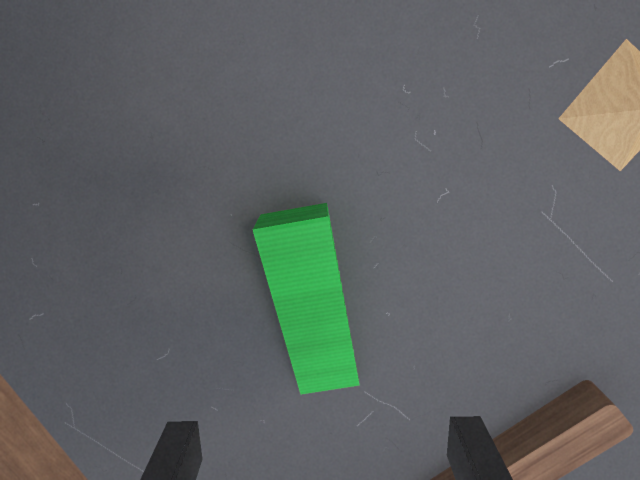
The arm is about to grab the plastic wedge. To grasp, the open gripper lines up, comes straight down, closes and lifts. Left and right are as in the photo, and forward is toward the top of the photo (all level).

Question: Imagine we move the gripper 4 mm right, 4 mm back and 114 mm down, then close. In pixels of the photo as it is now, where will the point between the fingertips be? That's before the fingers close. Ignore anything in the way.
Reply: (328, 285)

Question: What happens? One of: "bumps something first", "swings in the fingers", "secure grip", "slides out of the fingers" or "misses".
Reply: secure grip

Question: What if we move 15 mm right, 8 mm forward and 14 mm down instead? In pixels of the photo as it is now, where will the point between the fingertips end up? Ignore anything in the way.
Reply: (374, 381)

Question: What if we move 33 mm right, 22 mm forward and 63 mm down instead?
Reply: (405, 277)
